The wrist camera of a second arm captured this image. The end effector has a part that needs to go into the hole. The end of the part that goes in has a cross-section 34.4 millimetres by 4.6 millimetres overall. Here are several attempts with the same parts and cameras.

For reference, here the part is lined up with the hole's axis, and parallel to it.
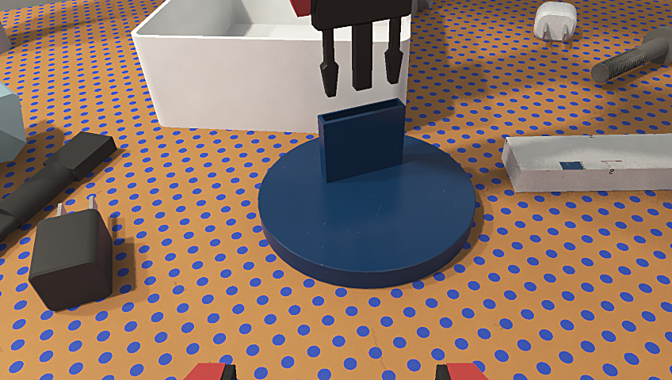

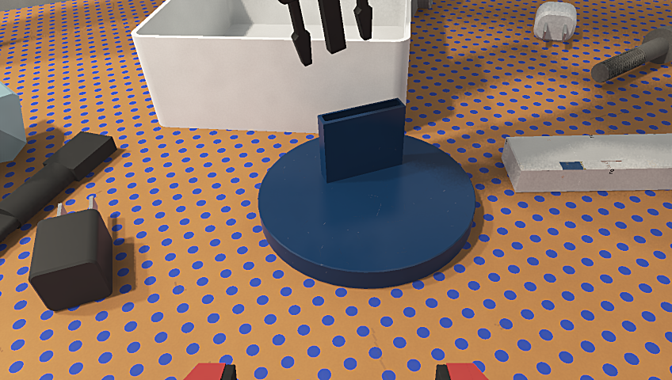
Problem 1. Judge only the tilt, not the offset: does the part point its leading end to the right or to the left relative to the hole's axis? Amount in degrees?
right, 6°

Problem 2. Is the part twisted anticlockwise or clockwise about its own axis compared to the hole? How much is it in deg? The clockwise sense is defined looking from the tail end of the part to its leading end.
anticlockwise, 7°

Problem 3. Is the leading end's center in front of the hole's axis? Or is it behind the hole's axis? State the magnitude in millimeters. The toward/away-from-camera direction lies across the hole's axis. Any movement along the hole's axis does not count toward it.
behind, 8 mm

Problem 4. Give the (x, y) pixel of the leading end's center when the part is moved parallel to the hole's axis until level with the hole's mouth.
[338, 100]

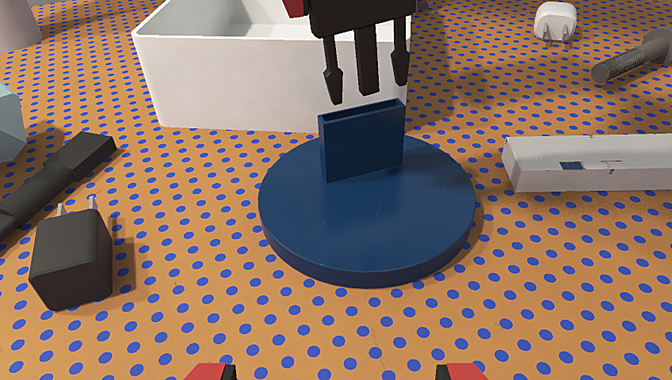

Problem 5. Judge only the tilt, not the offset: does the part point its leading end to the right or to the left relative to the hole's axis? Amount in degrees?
right, 4°

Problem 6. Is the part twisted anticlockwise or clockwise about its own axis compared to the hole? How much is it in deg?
0°

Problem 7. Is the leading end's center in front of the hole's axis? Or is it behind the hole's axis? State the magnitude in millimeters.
in front, 9 mm

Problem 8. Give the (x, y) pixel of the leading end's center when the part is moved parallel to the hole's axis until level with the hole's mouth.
[368, 121]

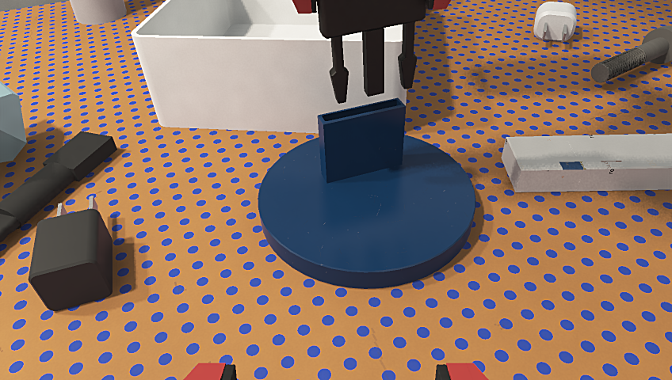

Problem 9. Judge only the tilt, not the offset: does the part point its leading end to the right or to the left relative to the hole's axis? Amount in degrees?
right, 2°

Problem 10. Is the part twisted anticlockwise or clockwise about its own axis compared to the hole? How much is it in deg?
clockwise, 4°

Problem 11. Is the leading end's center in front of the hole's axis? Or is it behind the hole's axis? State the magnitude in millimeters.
in front, 7 mm

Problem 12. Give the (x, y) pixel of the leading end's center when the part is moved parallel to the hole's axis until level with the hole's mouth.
[373, 118]

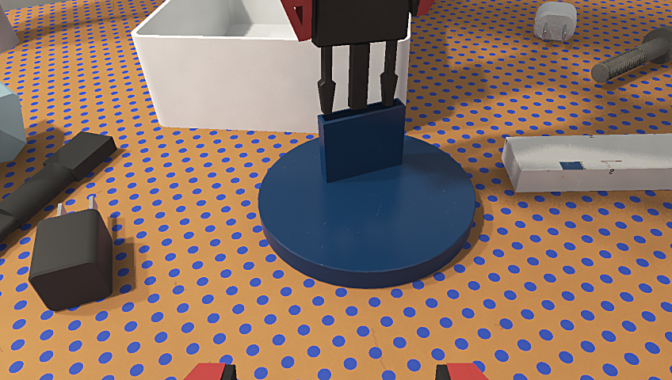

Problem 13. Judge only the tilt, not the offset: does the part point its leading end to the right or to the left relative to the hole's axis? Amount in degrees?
left, 2°

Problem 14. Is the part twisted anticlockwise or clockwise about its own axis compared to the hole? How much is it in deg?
0°

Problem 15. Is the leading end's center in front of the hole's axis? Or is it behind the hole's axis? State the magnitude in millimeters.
in front, 1 mm

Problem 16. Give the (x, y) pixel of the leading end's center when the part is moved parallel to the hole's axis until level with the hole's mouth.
[357, 111]

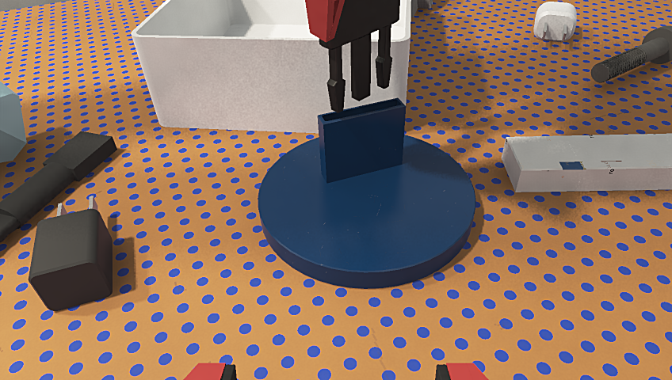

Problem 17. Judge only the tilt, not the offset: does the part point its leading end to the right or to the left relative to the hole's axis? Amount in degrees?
0°

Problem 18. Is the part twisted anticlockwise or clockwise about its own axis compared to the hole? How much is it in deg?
anticlockwise, 23°

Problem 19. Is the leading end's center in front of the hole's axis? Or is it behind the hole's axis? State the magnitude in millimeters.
behind, 3 mm

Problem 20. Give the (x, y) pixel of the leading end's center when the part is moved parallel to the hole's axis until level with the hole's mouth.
[360, 106]
